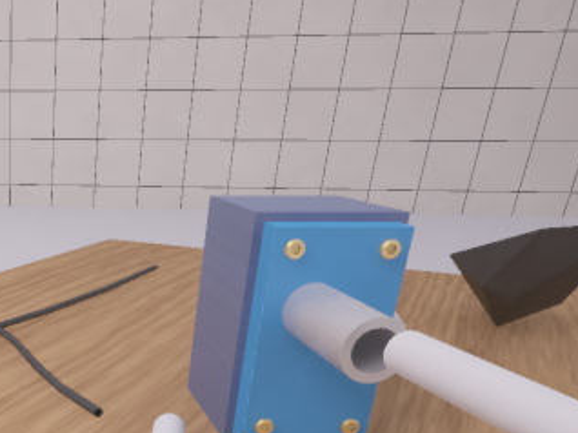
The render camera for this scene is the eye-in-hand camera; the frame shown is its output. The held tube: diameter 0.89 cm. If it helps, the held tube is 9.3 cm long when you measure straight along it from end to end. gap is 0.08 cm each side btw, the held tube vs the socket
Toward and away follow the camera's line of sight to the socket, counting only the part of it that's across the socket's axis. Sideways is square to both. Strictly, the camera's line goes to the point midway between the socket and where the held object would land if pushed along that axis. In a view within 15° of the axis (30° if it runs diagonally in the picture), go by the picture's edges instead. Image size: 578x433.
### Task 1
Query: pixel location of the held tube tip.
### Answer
(405, 351)

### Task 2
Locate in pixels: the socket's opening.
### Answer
(375, 351)

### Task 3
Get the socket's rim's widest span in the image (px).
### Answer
52

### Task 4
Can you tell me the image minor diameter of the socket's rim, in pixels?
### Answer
41

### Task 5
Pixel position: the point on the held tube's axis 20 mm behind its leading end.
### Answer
(473, 385)

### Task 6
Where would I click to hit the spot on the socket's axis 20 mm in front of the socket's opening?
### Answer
(428, 384)

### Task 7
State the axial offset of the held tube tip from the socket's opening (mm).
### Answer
11

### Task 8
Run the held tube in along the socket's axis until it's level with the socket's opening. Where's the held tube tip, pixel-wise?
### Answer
(378, 336)

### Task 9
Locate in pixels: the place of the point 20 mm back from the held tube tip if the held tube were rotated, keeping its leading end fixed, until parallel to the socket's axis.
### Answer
(467, 388)

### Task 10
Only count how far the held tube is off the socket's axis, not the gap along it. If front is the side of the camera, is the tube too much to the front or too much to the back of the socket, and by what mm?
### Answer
Too much to the front, 2 mm.

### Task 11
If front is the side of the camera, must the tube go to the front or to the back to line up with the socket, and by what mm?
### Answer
To the back, 2 mm.

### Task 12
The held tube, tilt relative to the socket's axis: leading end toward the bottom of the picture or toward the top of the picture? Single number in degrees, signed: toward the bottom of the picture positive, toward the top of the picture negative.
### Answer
3

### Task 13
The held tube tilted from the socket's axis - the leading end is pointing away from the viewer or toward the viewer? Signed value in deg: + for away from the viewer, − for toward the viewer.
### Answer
-2

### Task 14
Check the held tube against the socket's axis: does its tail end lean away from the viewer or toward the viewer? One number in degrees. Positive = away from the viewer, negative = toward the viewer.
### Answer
2

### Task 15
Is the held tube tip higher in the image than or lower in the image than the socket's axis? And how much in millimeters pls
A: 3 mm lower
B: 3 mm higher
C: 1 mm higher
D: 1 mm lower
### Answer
B

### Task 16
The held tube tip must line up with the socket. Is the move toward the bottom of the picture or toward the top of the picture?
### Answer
down
